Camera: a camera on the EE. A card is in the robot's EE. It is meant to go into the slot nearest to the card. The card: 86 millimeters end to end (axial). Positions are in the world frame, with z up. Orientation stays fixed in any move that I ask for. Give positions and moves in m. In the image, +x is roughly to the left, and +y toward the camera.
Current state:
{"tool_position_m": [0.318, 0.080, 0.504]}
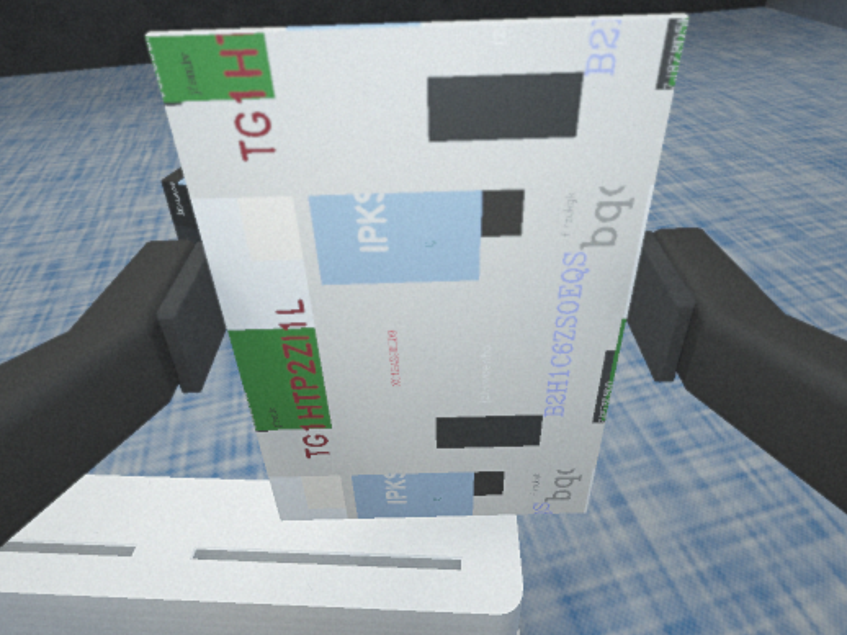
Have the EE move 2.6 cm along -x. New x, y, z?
[0.292, 0.080, 0.504]

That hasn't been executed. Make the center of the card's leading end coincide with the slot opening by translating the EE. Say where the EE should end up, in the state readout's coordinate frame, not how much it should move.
[0.339, 0.073, 0.482]
